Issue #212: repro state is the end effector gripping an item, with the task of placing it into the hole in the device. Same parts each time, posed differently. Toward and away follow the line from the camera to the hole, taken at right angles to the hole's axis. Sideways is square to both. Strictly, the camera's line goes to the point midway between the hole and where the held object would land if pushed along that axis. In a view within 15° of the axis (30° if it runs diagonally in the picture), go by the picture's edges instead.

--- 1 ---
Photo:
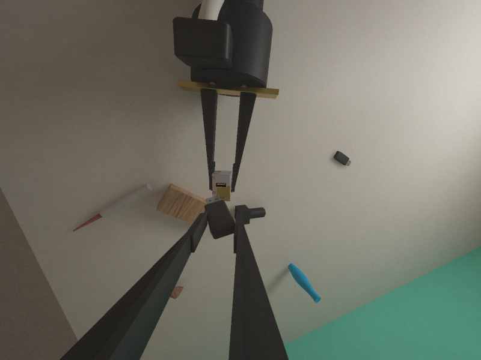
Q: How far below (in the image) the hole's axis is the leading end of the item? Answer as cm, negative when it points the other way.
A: 0.19

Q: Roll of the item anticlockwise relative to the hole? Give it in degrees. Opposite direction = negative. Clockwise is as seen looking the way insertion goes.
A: 11
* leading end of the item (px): x=212, y=199
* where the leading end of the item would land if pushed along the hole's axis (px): x=220, y=186

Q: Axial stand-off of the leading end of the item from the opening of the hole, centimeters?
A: Unclear when looking along the axis: probably 4.40 to 6.60 cm. A side view would help.

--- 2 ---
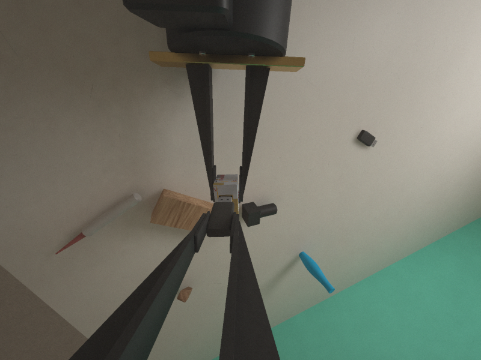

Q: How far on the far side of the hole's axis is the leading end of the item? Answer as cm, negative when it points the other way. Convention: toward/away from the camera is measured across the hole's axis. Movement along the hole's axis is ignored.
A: 0.00

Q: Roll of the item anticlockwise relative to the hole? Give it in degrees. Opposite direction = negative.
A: 0
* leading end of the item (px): x=225, y=198
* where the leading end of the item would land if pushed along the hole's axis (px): x=225, y=198
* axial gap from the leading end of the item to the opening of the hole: 0.18 cm

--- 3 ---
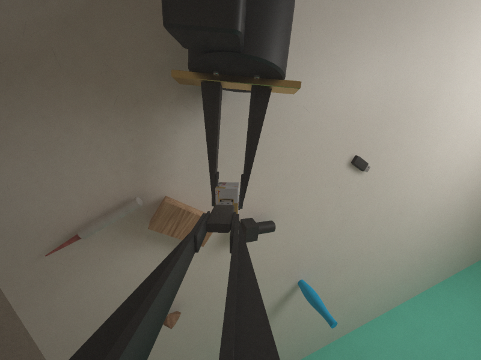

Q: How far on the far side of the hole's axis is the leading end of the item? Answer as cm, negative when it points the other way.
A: 0.00

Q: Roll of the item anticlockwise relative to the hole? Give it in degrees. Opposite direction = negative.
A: 0
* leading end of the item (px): x=225, y=203
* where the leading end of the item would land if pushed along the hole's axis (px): x=226, y=201

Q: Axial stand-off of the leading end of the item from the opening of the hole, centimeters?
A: Unclear from this far: probably 0.10 to 1.80 cm. A closer look would help.

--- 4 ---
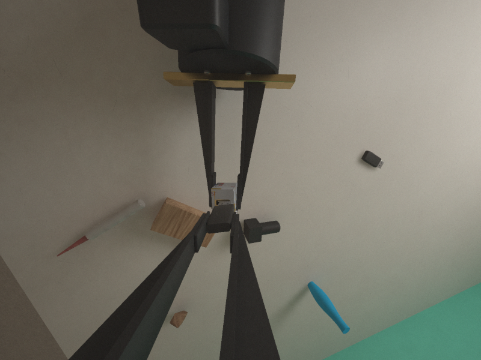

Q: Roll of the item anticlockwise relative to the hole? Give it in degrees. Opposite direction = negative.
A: 6
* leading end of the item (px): x=225, y=203
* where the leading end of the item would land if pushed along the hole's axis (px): x=226, y=203

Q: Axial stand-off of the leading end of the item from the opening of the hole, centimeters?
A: Unclear from this far: probably 0.00 to 1.50 cm. A closer look would help.

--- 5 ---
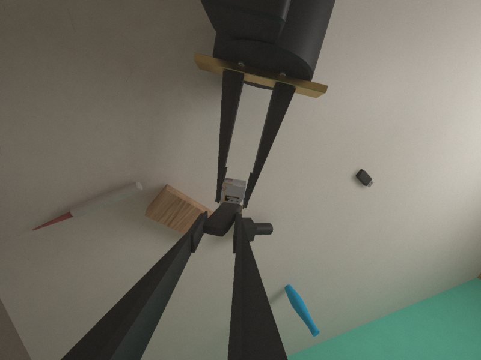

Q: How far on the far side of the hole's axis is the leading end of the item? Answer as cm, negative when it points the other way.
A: 0.00

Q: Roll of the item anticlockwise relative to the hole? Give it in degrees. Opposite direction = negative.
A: 8
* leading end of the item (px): x=236, y=200
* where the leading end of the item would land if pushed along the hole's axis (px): x=236, y=200

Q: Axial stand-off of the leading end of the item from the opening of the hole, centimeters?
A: Unclear from this far: probably 0.00 to 1.40 cm. A closer look would help.

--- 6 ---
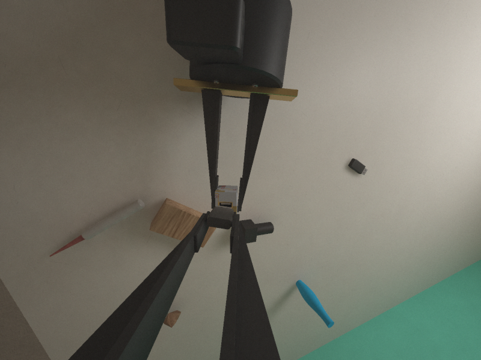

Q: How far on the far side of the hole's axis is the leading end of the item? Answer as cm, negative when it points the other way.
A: 0.00

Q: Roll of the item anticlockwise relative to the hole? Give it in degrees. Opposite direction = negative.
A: -9
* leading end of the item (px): x=224, y=208
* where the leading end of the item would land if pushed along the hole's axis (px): x=225, y=204

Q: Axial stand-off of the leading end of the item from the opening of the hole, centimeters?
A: Unclear from this far: probably 0.60 to 2.40 cm. A closer look would help.

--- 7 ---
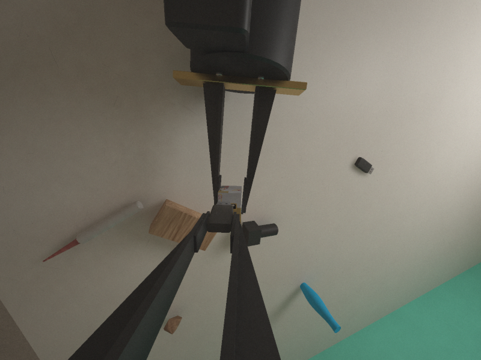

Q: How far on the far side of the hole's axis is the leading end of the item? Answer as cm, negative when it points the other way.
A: -0.11

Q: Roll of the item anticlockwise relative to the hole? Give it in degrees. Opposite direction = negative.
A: -2
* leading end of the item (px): x=223, y=203
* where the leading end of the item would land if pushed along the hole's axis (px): x=223, y=203

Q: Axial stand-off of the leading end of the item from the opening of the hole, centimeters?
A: Unclear from this far: probably 0.00 to 1.30 cm. A closer look would help.

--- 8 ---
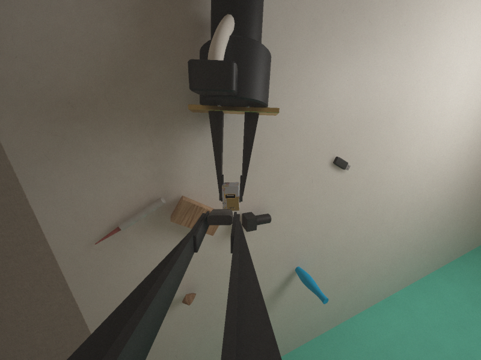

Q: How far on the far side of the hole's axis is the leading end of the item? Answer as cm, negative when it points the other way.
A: -0.14

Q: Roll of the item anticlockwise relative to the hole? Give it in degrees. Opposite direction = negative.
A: -3
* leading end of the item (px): x=222, y=211
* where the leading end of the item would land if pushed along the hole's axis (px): x=228, y=194

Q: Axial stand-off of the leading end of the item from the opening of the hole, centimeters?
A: Unclear from this far: probably 5.70 to 8.10 cm. A closer look would help.
